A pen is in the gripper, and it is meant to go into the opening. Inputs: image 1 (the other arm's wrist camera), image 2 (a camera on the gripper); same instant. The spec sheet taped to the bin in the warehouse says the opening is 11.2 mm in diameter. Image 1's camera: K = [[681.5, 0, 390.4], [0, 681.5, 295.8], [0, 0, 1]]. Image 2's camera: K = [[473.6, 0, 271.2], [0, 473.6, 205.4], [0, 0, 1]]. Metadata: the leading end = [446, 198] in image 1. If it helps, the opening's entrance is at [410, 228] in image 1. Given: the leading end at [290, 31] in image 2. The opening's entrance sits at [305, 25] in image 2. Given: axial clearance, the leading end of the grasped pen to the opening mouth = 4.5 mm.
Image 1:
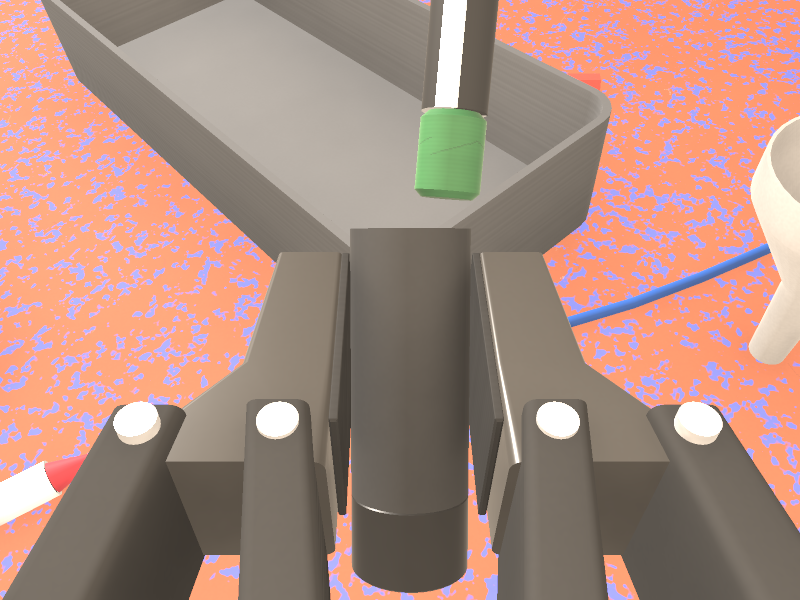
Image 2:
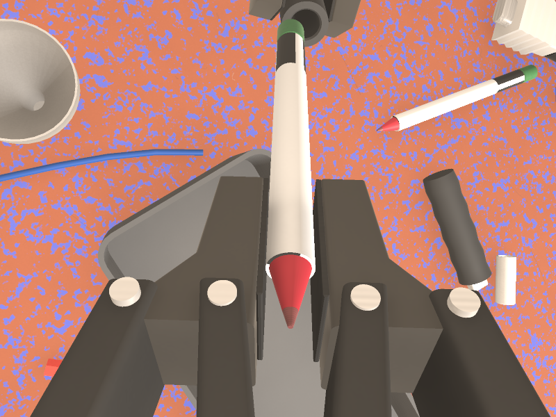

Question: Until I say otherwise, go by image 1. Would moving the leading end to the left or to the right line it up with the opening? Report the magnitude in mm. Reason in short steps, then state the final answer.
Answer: Leading end at [446, 198], opening at [410, 228]
Gap along the axis ≈ 4.5 mm
Pushed straight in, it lands at [446, 229]
Its miss has a component of 36.0 px to the right
Scale that way ≈ 6.76 px/mm
Offset = 36.0 / 6.76 = 5.3 mm
Answer: left, 5.3 mm
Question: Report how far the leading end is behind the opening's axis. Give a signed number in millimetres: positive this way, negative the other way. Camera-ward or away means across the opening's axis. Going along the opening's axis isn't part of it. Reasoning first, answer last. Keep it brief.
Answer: Image 1: leading end at [446, 198], opening at [410, 228]
Image 2: leading end at [290, 31], opening at [305, 25]
Let g be the gap along the axis, d the offset away from image 1's camera, and s the offset to the right in image 1
s ≈ 5.3 mm
In image 1 it looks 4.5 mm out along the axis: 1.0 g - 0.01 d = 4.5
In image 2 it looks 0.8 mm out along the axis: 0.44 g + 0.75 d - 0.5 s = 0.8
Solving: g = 4.5 mm, d = 1.9 mm
Answer: 1.9
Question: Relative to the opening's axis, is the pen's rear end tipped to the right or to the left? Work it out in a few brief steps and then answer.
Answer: Leading end at [446, 198]
20 mm back along its center line: [459, 60]
If it were straight, that would be at [447, 60]
The difference has a component of 11.6 px to the right
At about 6.88 px/mm, that's 11.6 / 6.88 = 1.7 mm
Its rear end leans asin(1.7 / 20) = 5° that way, so its leading end points to the left
Answer: right
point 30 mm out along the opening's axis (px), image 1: [410, 18]
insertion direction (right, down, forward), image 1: [0.00, 1.00, 0.08]
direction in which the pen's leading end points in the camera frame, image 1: [-0.08, 0.99, 0.11]
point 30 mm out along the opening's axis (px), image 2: [313, 66]
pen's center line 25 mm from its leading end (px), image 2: [290, 62]
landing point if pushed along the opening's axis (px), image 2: [289, 25]
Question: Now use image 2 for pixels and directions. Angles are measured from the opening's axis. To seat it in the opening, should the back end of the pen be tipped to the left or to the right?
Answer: right
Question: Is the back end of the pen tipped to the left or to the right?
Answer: left
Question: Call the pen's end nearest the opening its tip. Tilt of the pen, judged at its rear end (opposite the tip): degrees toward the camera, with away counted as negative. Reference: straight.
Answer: 4°
